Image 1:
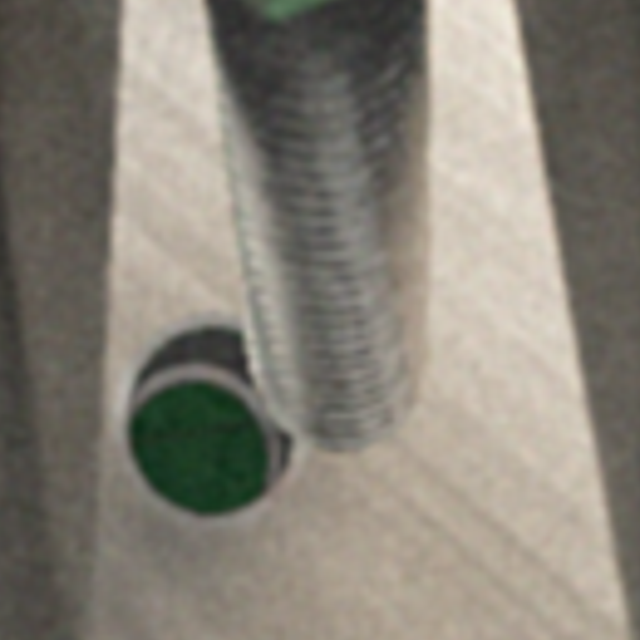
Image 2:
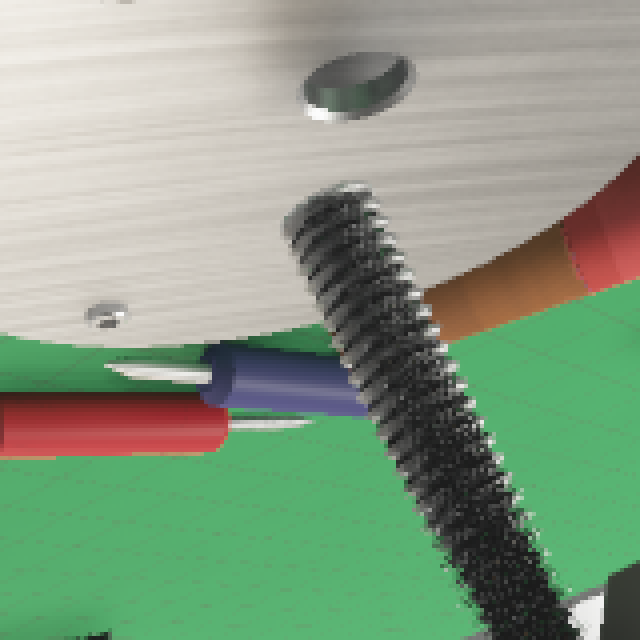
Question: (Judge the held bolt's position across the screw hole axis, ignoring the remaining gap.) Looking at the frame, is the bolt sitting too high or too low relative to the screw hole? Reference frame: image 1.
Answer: Too high
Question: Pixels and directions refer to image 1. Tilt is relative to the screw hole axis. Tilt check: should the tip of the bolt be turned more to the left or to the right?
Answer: left
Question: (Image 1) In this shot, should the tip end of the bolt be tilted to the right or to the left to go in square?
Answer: It should be tilted to the left.
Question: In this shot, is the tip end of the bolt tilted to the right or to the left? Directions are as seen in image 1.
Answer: It's tilted to the right.
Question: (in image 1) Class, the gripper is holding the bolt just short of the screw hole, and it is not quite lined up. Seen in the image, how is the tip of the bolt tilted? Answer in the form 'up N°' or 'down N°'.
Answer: down 12.1°
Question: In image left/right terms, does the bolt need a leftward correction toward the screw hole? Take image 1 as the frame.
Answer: Yes
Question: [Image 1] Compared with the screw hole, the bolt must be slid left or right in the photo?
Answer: Left
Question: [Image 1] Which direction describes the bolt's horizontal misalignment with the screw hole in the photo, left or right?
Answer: Right
